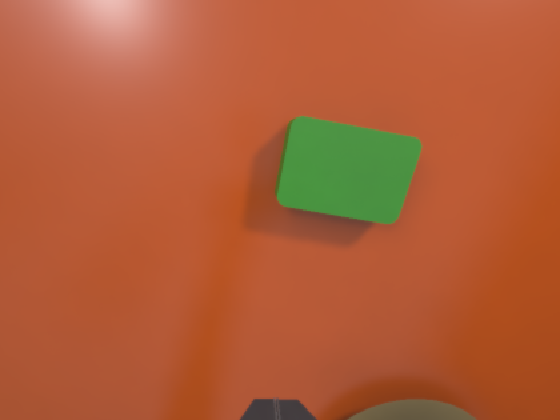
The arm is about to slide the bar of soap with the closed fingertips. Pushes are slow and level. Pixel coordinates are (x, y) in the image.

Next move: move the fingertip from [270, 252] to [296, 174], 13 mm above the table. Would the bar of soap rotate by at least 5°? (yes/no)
yes
